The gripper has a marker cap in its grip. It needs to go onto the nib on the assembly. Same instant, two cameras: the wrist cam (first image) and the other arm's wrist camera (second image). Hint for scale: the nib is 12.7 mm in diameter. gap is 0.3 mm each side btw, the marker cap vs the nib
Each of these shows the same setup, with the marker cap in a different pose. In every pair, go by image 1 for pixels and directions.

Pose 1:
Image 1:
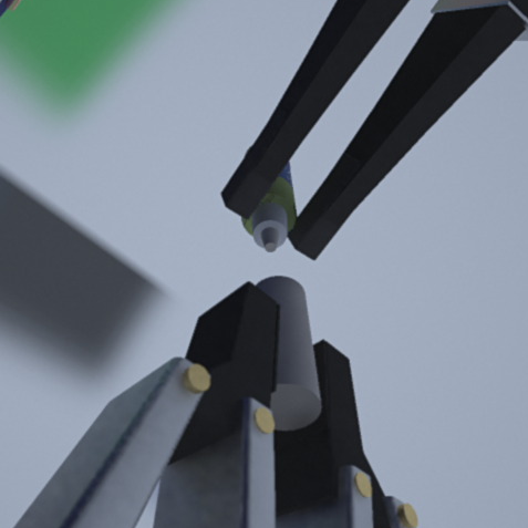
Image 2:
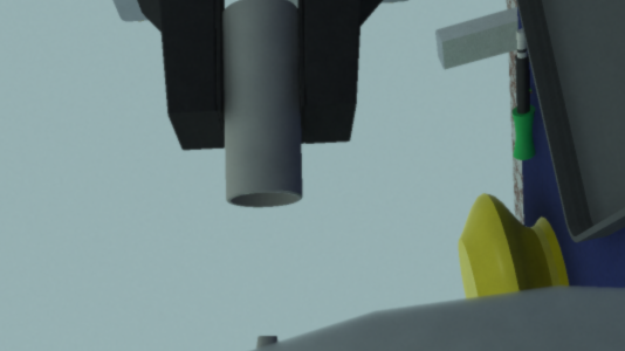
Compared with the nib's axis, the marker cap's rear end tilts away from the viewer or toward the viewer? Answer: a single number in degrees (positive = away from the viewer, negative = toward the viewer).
0

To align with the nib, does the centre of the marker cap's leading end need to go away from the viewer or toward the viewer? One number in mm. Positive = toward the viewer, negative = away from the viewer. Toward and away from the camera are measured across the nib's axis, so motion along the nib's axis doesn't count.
-1.1

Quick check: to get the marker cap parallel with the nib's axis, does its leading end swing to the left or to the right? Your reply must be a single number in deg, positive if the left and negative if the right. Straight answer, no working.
0

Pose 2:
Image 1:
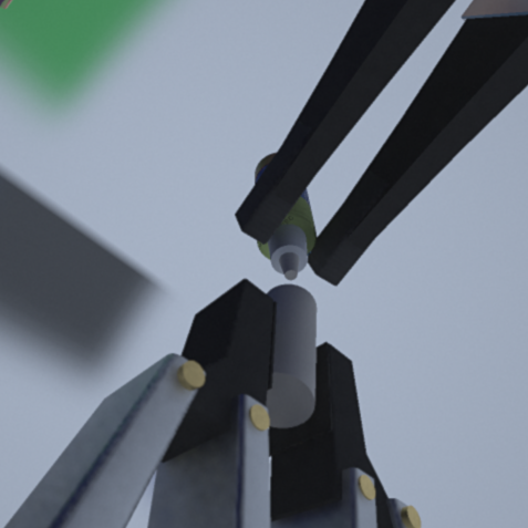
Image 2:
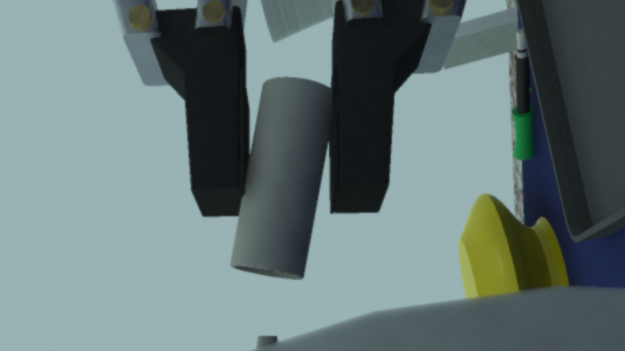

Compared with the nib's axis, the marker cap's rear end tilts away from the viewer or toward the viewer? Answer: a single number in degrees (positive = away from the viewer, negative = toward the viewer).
-9

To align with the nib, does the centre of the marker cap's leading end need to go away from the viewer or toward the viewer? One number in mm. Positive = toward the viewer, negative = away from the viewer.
+1.2

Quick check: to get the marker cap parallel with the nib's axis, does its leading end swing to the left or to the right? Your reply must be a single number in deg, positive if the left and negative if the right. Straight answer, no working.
+7

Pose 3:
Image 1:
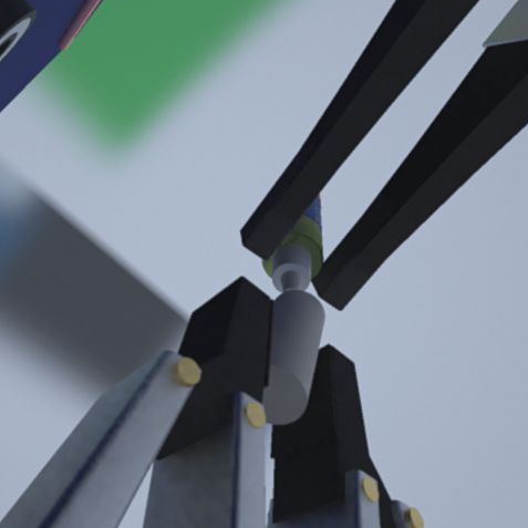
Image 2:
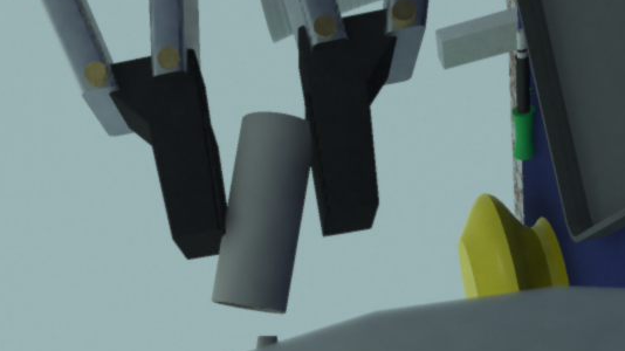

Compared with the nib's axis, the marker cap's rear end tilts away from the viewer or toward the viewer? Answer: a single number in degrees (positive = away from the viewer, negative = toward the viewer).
-7

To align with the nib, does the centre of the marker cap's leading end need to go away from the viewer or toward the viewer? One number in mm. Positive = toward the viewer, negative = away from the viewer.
+2.9

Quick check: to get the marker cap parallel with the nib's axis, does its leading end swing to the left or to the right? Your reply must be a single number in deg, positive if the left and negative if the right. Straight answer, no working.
+8

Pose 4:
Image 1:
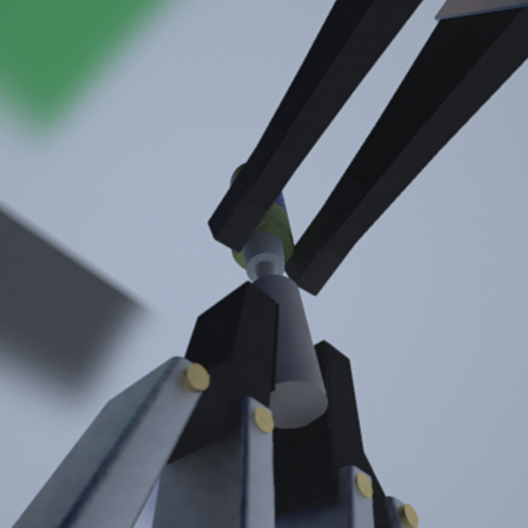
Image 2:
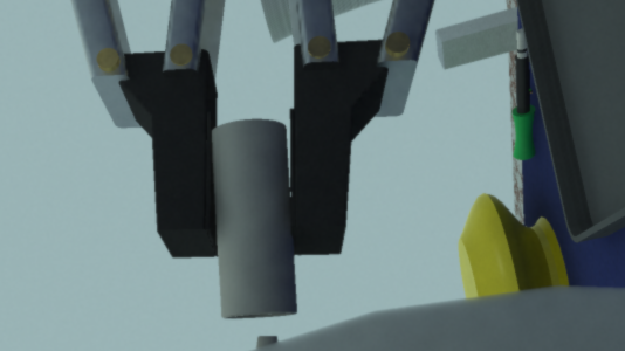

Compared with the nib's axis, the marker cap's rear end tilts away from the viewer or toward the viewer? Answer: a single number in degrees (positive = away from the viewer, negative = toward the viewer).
+1

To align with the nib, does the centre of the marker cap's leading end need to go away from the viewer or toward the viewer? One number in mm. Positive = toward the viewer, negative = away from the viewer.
+1.2

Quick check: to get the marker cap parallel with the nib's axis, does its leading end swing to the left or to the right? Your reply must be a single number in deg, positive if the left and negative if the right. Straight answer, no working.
-2

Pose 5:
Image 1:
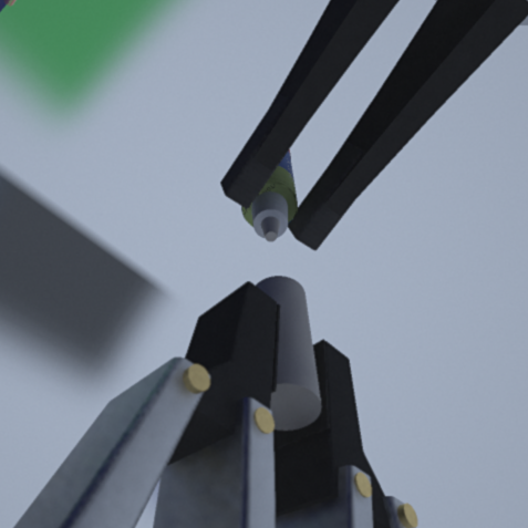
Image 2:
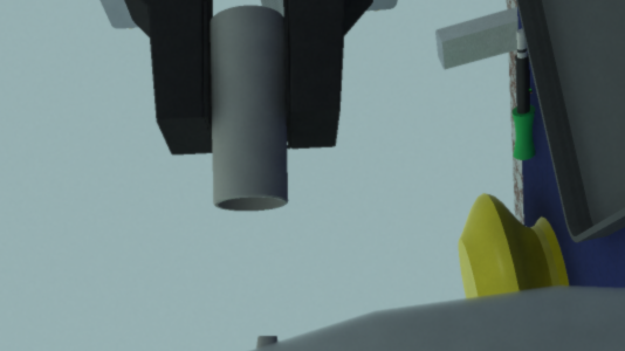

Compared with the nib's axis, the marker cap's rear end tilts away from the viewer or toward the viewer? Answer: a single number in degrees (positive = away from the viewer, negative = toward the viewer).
0

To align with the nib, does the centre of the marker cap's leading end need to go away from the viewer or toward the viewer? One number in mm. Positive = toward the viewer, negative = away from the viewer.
+3.1

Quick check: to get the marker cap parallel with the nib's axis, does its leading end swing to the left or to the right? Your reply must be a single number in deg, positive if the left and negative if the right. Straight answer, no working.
0

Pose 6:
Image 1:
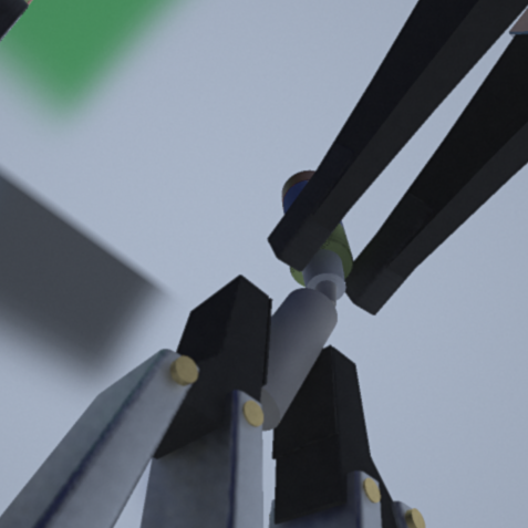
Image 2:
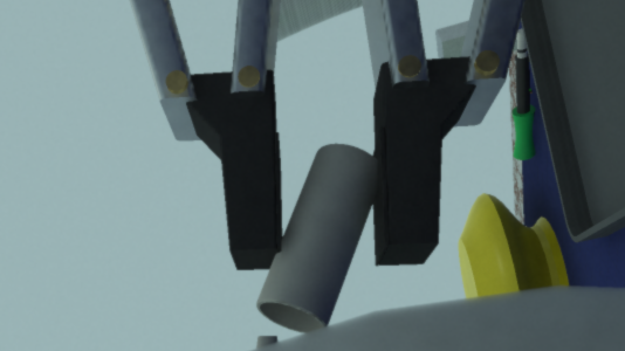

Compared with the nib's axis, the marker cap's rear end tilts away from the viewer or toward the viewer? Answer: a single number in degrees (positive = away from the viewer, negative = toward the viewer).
-9

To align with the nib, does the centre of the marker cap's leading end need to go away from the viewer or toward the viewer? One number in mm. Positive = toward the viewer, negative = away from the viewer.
-2.2

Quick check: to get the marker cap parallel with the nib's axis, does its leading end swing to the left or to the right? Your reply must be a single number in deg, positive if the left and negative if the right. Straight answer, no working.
+26
